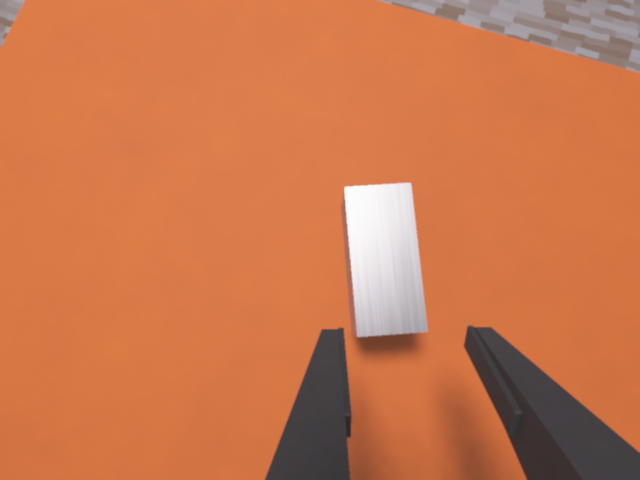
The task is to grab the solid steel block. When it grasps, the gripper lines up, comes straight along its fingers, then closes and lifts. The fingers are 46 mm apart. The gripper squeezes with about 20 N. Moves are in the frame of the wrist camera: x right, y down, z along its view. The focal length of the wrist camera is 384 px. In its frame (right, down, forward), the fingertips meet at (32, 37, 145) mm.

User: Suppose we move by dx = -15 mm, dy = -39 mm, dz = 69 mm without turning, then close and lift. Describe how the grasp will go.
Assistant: A finger hits the solid steel block on the way in.

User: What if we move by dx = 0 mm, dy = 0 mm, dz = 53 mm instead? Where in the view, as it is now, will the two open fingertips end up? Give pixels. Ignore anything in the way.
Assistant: (337, 311) and (426, 310)

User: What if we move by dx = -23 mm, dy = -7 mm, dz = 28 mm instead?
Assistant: (288, 306) and (390, 304)

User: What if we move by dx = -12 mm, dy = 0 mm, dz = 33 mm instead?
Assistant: (312, 319) and (411, 318)

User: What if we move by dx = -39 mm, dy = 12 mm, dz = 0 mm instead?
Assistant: (239, 369) and (361, 368)
